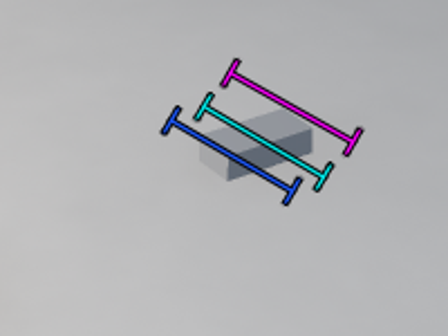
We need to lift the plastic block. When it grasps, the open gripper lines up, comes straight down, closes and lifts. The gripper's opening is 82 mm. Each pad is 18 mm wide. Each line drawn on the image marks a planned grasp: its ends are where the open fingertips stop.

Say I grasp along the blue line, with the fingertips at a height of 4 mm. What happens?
It's held firmly, and lifts cleanly.
